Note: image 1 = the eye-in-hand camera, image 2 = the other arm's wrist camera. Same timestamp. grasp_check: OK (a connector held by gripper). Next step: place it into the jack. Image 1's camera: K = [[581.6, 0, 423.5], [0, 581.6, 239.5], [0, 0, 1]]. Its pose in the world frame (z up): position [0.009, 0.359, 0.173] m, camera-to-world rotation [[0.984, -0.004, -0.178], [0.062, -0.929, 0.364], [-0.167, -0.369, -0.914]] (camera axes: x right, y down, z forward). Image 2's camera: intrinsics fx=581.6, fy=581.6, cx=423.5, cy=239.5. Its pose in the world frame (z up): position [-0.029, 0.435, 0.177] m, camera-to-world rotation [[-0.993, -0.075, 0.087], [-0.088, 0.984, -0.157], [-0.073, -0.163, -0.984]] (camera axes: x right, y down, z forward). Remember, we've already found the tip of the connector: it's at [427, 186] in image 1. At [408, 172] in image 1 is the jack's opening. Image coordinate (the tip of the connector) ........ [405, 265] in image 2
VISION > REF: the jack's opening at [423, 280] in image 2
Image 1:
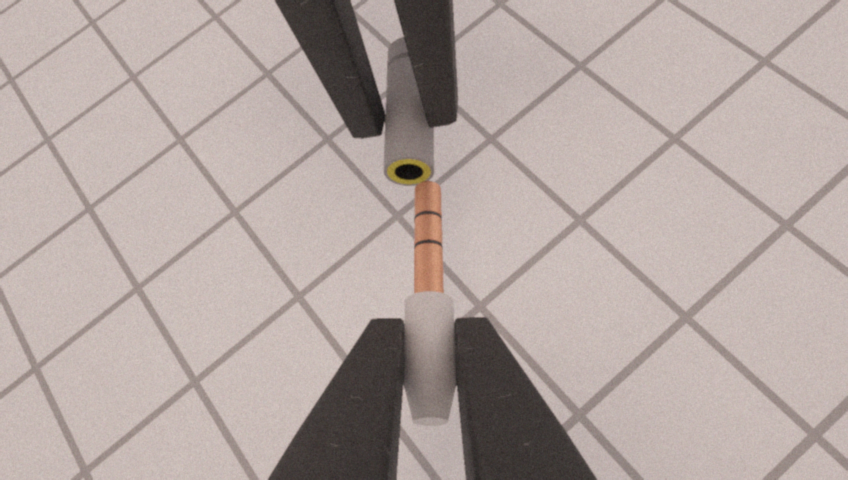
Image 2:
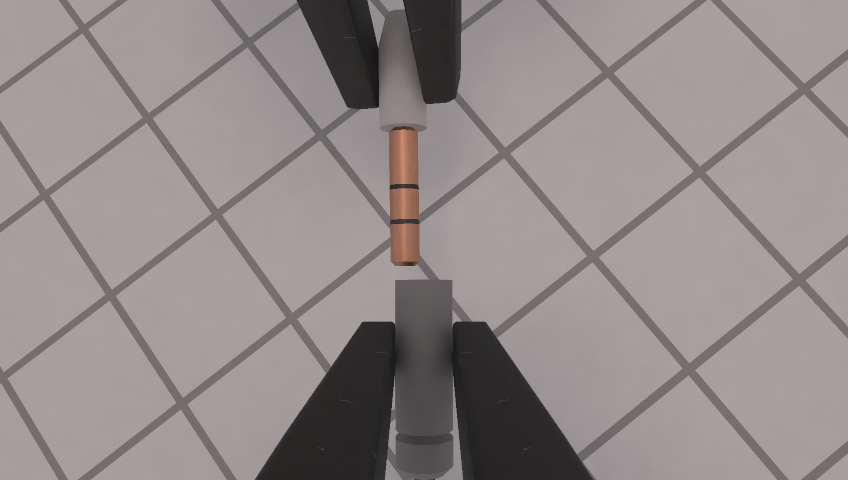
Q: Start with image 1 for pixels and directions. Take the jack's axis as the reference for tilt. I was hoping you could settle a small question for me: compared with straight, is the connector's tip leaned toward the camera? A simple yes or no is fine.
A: No
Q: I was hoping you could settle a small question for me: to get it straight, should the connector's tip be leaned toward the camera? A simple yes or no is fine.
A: Yes
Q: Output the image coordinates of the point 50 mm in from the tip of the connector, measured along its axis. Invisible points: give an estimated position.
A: [430, 396]
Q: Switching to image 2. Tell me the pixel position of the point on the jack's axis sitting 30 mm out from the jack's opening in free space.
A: [423, 140]
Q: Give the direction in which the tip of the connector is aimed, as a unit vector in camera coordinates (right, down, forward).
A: [0.02, 1.00, -0.02]
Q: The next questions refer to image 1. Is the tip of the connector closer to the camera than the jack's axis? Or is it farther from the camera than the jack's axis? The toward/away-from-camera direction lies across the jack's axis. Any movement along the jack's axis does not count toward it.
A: farther
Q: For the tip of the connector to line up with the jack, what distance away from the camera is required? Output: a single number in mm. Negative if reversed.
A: -1.4
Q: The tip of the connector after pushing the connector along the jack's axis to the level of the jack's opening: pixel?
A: [427, 175]
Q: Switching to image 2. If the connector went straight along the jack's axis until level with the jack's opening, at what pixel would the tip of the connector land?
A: [405, 280]
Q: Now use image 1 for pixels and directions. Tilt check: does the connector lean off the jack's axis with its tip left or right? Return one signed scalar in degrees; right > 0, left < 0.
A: 0
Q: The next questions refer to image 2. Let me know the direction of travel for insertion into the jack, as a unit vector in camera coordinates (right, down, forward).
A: [0.00, 1.00, -0.06]
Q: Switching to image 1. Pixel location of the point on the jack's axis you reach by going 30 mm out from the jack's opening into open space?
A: [407, 288]
